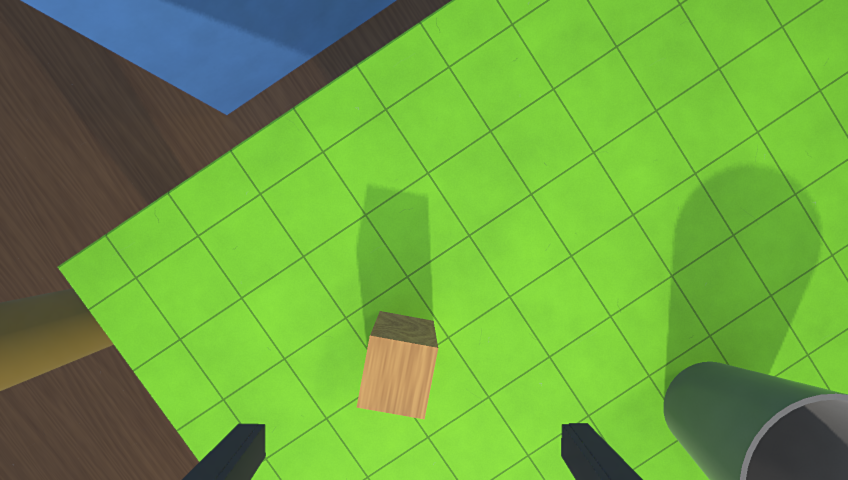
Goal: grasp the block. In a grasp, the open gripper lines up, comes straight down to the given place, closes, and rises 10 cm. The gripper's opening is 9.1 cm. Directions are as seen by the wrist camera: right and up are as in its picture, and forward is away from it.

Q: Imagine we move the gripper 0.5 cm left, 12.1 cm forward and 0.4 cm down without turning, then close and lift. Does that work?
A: Yes
